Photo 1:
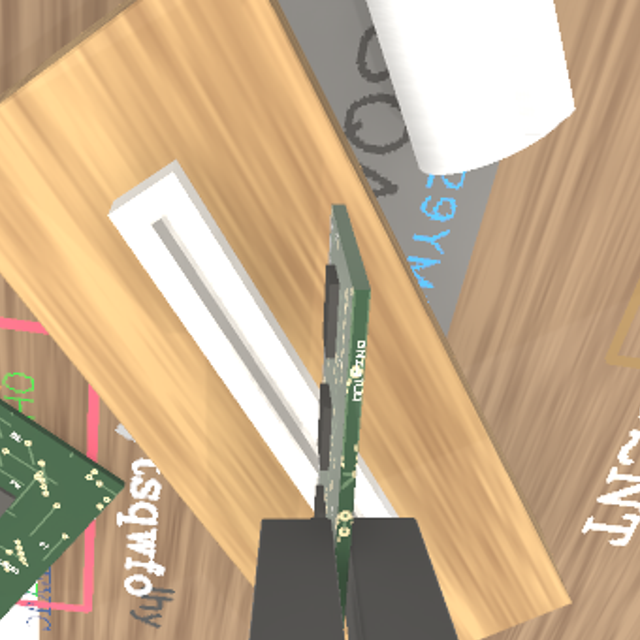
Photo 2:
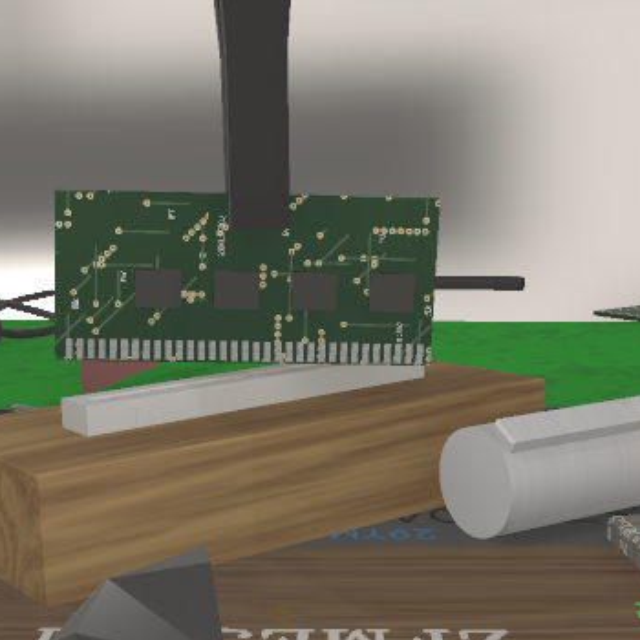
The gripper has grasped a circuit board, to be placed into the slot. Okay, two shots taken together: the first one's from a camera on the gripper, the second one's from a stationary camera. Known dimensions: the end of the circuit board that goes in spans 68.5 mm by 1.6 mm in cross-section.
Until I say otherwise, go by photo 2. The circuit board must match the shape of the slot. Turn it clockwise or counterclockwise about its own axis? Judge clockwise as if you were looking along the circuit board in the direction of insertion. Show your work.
Across its leading end, its midline runs from (63, 359) to (421, 365)
Matched to the slot, that would run from (83, 376) to (379, 350)
So it's rolled about 31° clockwise
Final answer: counterclockwise
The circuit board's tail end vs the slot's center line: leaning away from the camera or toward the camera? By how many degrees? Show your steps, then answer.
If it were straight, the circuit board would be seen about 80° from end-on
It's seen about 81° from end-on
Its tail end leans 81 - 80 = 1° away from the camera, so its leading end points toward the camera
Final answer: away, 1 deg
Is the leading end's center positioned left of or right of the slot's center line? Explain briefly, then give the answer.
Leading end at (243, 362), slot at (255, 373)
Gap along the axis ≈ 2.7 mm
Pushed straight in, it lands at (243, 376)
Its miss has a component of 11.7 px left
Scale that way ≈ 5.41 px/mm
Offset = 11.7 / 5.41 = 2.2 mm
Final answer: left
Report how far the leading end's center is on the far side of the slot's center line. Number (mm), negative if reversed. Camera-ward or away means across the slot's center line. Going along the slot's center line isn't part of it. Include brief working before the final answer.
Photo 2: leading end at (243, 362), slot at (255, 373)
Photo 1: leading end at (324, 461), slot at (300, 436)
Let g be the gap along the axis, d the offset away from photo 2's camera, and s the offset to the right in photo 2
s ≈ -2.2 mm
In photo 2 it looks 2.0 mm out along the axis: 0.98 g + 0.18 d = 2.0
In photo 1 it looks 3.0 mm across the axis (right is positive): -0.99 d + 0.17 s = 3.0
Solving: g = 2.7 mm, d = -3.4 mm
Final answer: -3.4
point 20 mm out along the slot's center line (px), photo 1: (307, 522)
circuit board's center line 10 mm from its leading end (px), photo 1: (328, 499)
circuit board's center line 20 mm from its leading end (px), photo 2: (246, 252)
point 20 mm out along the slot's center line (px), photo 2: (252, 265)
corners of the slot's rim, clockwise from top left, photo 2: (93, 397), (387, 351), (394, 352), (99, 399)
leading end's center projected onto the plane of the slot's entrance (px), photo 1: (322, 451)
